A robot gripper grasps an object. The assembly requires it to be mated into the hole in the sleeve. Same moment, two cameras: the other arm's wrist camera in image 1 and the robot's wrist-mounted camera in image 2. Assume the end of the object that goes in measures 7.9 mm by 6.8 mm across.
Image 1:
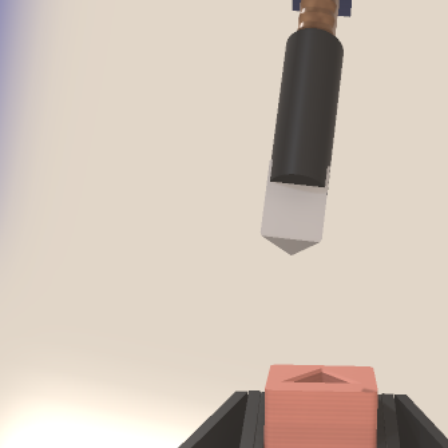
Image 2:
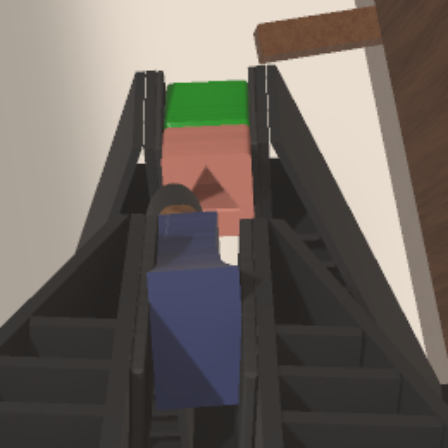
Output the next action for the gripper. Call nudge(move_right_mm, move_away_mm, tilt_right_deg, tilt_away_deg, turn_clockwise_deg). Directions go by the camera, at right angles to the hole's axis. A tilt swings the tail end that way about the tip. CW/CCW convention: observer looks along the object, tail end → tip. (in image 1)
nudge(4.2, -7.9, -5, -25, 0)
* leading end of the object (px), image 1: (290, 244)
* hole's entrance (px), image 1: (321, 377)
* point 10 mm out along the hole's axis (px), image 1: (323, 298)
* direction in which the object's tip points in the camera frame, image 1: [-0.11, 0.97, -0.23]
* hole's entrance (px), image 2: (208, 196)
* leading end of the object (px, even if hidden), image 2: (173, 214)
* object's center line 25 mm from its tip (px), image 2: (180, 248)
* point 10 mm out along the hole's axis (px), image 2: (208, 234)
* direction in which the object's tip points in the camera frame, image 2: [-0.04, -0.15, 0.99]
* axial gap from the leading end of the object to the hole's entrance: 16 mm
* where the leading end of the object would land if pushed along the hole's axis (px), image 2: (176, 154)
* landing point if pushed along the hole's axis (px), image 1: (289, 364)
